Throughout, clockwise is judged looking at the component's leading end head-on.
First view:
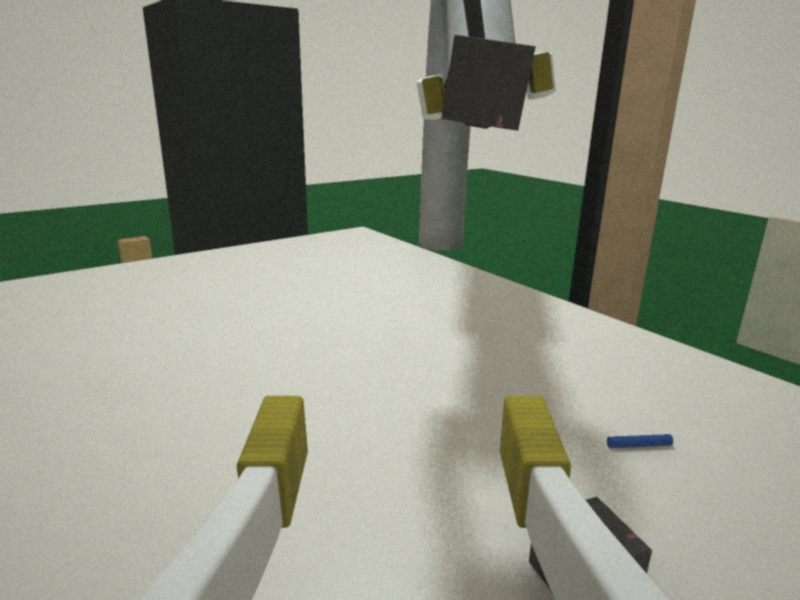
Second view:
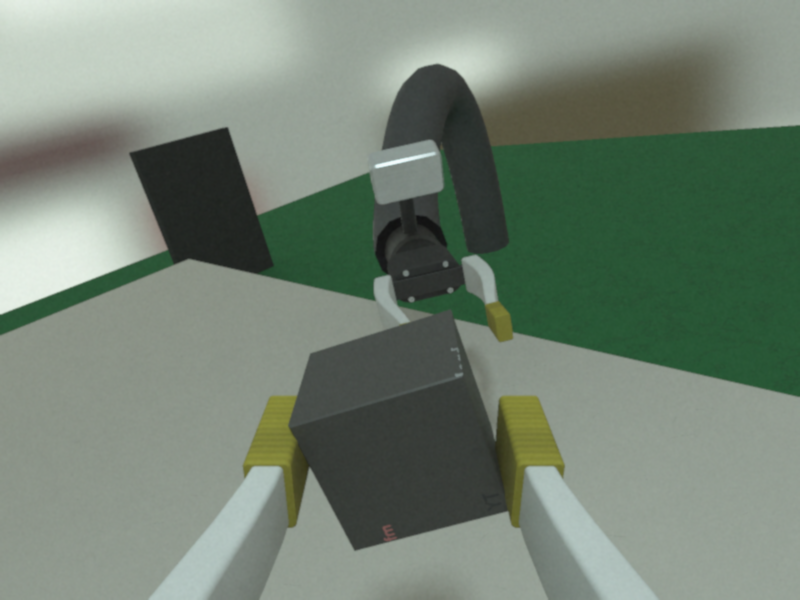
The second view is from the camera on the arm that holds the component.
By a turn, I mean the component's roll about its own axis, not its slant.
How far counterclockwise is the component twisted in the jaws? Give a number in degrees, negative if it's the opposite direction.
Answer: -19

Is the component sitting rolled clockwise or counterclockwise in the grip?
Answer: Clockwise

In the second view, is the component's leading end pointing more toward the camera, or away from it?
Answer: Away
